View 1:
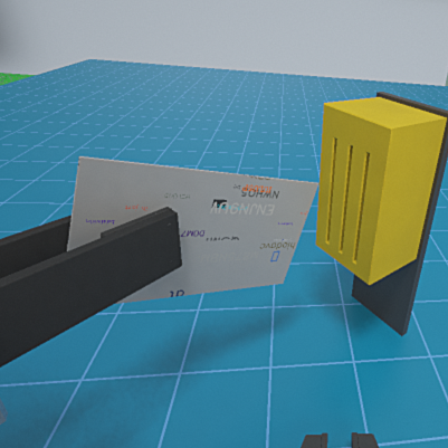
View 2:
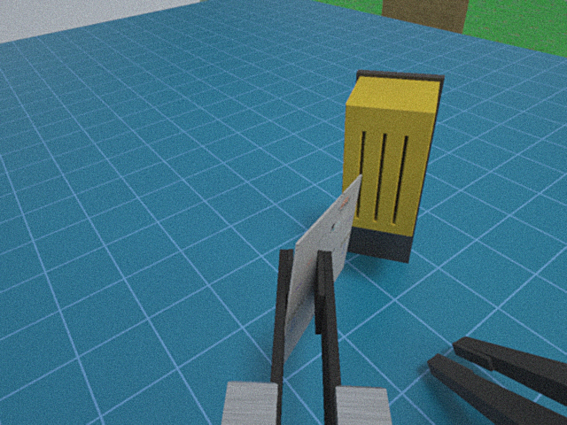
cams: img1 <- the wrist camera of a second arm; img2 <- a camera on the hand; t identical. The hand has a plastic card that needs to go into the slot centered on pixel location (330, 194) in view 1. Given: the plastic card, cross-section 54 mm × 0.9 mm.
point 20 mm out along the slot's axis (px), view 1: (296, 205)
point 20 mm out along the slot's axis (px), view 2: (352, 200)
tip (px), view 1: (299, 235)
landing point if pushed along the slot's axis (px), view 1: (328, 224)
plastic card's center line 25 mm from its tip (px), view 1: (251, 236)
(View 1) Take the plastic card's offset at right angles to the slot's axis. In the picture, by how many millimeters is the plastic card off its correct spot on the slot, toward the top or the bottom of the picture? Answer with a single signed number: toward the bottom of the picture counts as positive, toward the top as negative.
+13.4 mm
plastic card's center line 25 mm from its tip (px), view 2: (337, 242)
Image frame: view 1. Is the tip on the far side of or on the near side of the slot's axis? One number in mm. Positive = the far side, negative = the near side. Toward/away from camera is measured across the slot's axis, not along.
10.1
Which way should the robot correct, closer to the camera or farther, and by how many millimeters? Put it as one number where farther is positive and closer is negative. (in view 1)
-10.1 mm
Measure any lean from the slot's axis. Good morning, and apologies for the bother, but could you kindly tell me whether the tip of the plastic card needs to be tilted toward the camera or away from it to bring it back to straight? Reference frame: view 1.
Toward
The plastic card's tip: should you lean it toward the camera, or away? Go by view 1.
toward
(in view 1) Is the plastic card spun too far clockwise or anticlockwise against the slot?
clockwise
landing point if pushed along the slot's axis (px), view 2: (357, 203)
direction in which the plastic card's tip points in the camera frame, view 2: [0.40, -0.34, 0.85]
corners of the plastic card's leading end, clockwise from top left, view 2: (359, 176), (361, 177), (343, 265), (342, 264)
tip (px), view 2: (351, 223)
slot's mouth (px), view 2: (360, 178)
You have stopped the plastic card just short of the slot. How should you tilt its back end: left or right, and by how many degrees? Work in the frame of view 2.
Right, 8°
